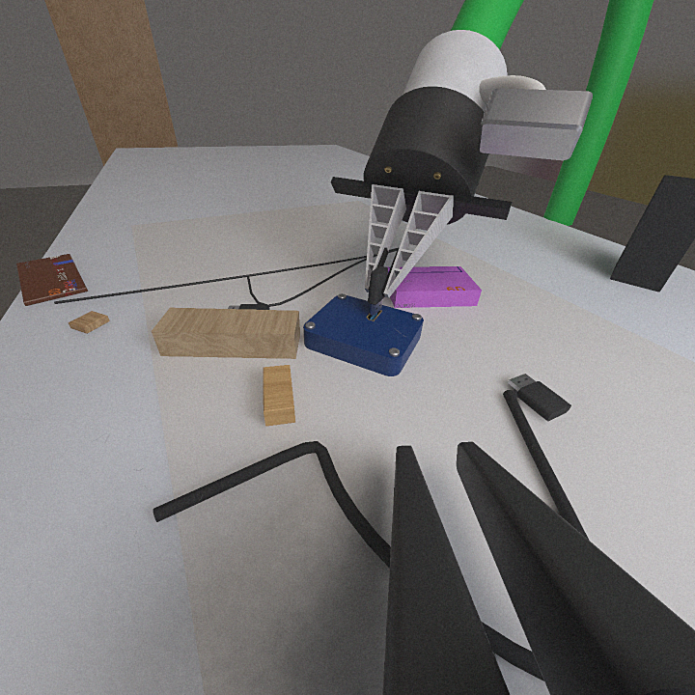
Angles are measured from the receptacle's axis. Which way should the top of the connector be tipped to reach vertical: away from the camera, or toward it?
toward
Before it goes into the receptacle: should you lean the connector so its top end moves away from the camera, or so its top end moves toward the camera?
toward
